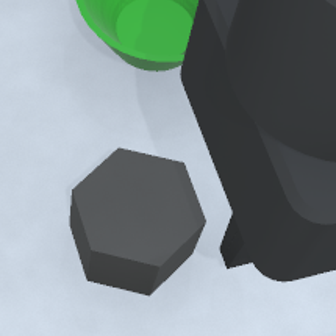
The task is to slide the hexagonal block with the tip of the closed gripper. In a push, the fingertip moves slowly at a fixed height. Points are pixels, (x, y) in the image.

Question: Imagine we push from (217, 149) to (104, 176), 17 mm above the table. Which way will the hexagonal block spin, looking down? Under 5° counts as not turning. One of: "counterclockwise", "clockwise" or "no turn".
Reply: counterclockwise
